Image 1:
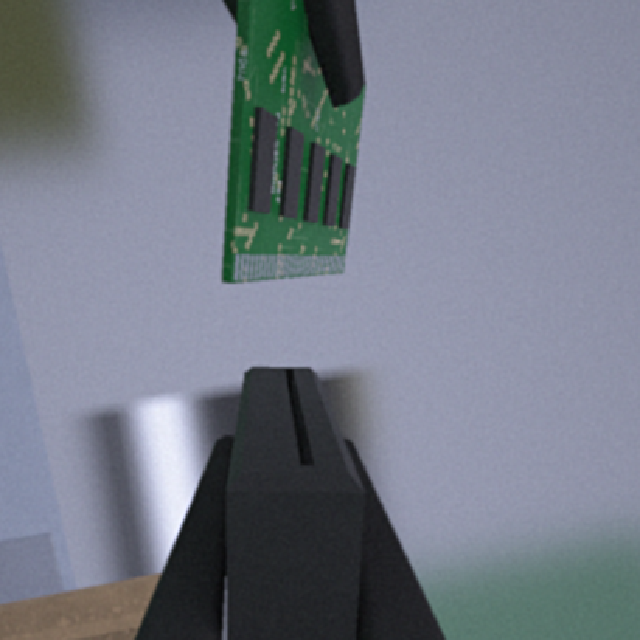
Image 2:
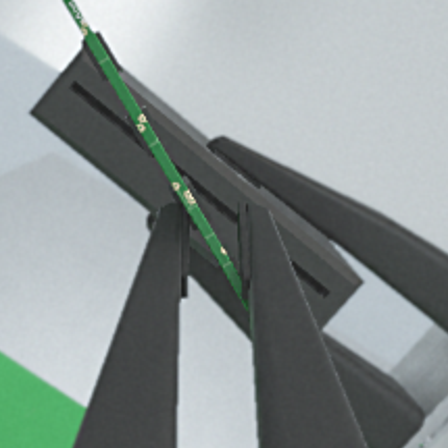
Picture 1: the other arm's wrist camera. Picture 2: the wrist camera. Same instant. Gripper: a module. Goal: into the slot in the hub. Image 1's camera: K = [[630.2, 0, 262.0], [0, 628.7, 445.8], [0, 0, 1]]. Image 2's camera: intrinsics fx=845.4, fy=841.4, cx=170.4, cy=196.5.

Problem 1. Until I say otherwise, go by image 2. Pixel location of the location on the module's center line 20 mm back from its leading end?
(190, 203)

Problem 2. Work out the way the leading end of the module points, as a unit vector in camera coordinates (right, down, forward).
[-0.05, -0.11, 0.99]

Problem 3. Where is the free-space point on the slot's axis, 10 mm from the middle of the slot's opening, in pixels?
(203, 199)

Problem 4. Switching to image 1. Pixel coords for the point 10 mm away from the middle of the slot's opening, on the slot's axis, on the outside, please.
(297, 352)

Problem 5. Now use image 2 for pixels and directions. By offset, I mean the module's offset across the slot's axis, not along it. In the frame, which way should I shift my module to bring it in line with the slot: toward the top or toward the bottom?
bottom

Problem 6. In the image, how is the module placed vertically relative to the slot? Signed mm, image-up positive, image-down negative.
+3.9 mm

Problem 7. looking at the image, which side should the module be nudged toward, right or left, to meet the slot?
right

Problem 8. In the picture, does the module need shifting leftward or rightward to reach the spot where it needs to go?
It needs shifting rightward.

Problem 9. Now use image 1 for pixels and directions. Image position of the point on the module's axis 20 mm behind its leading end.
(309, 163)

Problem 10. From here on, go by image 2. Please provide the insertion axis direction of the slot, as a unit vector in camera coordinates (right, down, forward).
[0.00, -0.16, 0.99]

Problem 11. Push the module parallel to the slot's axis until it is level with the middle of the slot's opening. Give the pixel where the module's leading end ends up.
(181, 173)

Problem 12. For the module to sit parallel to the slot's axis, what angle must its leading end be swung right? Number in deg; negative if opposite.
2.9

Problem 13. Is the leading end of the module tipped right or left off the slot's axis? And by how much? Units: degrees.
2.9° left

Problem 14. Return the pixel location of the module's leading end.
(182, 190)

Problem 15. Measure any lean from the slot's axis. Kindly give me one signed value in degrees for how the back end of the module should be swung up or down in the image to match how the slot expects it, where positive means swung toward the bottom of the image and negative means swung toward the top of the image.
+2.9°

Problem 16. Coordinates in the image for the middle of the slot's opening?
(202, 191)

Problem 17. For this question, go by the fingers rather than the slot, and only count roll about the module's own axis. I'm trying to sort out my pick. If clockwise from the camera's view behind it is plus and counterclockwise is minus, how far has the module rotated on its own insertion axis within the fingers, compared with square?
-31.7°

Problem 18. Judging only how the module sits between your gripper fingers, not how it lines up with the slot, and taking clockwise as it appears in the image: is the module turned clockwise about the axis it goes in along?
No

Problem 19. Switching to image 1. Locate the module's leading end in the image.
(298, 276)

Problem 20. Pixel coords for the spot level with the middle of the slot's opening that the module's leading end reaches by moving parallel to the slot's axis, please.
(295, 396)

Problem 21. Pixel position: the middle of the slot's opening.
(295, 403)

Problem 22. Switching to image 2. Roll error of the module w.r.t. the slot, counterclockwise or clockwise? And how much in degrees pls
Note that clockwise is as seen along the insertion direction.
19.5° clockwise

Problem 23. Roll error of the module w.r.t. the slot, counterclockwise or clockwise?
Clockwise

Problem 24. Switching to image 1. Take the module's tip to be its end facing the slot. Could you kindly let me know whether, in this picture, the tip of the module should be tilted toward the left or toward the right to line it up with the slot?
The tip should be tilted toward the right.

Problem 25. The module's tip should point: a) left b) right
b
